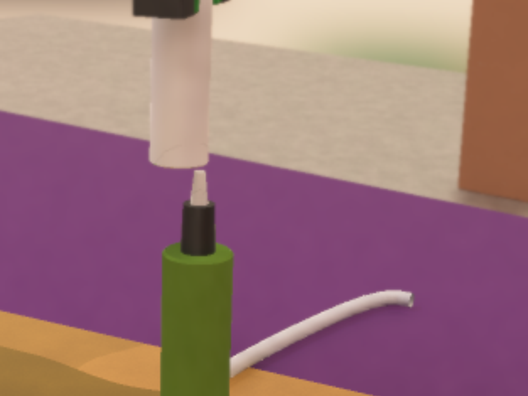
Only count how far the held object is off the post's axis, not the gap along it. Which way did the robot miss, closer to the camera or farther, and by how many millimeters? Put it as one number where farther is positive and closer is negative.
-2.3 mm
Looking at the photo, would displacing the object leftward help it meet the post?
No
